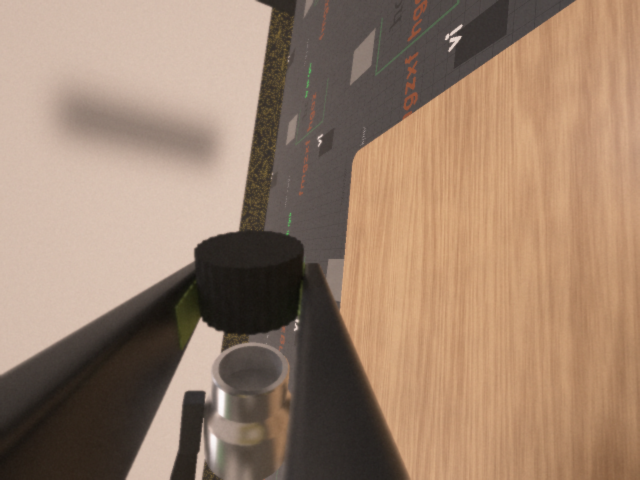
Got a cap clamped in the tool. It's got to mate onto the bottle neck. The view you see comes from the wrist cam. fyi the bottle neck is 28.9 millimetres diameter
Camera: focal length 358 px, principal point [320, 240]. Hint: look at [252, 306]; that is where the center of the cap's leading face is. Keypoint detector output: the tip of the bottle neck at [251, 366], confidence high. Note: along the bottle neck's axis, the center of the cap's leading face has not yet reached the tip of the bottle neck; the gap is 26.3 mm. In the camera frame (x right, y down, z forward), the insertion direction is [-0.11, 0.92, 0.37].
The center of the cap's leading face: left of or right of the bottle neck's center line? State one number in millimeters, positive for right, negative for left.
-0.5
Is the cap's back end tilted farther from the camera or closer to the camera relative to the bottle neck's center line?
Farther
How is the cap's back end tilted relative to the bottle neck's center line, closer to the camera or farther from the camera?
Farther
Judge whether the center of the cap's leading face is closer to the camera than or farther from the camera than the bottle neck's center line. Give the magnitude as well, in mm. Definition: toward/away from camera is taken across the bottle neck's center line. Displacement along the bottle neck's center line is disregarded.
0.4 mm farther
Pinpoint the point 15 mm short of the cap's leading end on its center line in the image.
[251, 266]
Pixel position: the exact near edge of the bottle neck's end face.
[249, 395]
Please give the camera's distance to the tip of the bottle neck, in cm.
14.5 cm
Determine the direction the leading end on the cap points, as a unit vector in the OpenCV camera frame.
[-0.03, 0.94, 0.33]
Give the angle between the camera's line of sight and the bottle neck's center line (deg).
48
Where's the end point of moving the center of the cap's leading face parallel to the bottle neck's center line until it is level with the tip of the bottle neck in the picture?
[249, 365]
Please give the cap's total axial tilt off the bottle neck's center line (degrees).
5
